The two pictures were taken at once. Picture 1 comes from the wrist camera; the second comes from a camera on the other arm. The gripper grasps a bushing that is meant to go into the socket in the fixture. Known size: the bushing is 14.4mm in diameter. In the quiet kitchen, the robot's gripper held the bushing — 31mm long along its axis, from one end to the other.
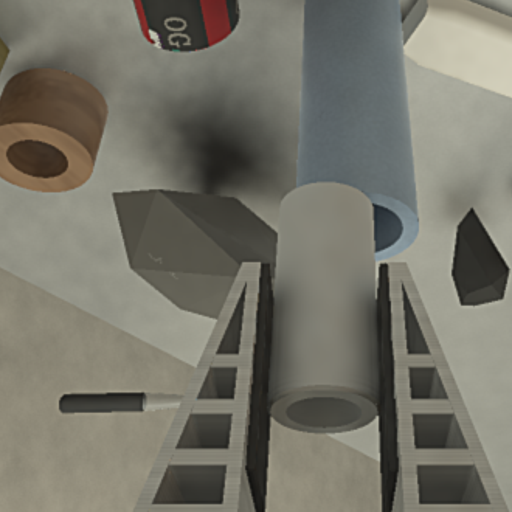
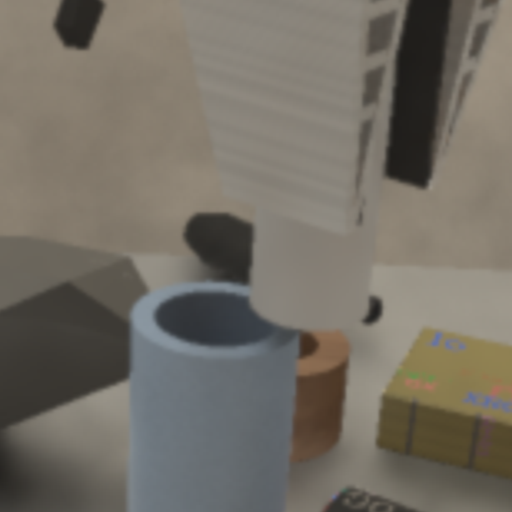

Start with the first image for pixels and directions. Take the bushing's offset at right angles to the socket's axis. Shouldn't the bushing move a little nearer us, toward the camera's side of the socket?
No
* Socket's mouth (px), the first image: (356, 229)
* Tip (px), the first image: (326, 211)
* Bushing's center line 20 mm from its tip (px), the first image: (324, 331)
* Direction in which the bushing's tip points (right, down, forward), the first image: [0.00, -0.72, 0.70]
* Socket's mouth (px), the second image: (216, 318)
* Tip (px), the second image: (309, 303)
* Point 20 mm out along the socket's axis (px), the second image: (224, 162)
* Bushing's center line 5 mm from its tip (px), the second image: (312, 266)
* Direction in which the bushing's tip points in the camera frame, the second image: [-0.09, 0.84, 0.54]
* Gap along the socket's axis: 0.3 cm
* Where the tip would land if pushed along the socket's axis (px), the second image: (306, 329)
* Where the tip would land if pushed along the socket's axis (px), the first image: (326, 193)
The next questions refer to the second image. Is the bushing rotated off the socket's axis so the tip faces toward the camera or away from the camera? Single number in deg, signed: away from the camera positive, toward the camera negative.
0.0
